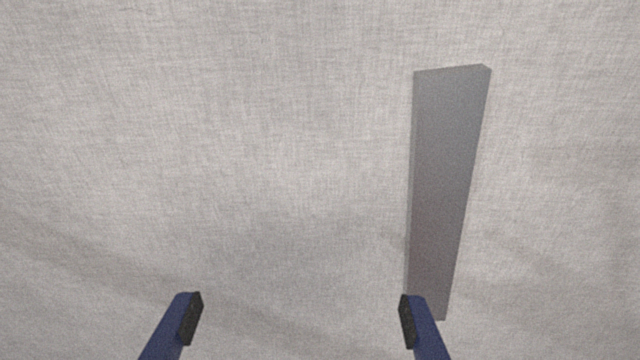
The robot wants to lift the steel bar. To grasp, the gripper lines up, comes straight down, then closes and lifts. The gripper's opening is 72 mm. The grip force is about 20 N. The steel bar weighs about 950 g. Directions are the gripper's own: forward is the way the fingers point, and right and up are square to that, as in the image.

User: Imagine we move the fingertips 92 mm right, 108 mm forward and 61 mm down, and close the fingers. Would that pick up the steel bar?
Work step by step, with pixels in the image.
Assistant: Open fingertips: (384, 226) and (479, 227)
Their height above the table: 8 mm
Way in: clear.
The fingers overlap it by 6 mm from their tips.
Width at the pads: 39 mm
Once gripped, the pads press on it about 5° from head-on.
Weight: about 950 g
Center of mass: (433, 226), 1 mm horizontally from the middle of where it's gripped
The pads can hold that.
Answer: Yes

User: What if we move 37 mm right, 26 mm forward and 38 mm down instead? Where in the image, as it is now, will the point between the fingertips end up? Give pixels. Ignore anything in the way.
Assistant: (379, 302)

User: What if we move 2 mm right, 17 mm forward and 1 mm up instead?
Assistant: (307, 261)

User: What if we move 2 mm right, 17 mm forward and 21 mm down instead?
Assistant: (308, 294)

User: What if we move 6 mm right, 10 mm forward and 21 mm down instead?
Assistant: (318, 308)
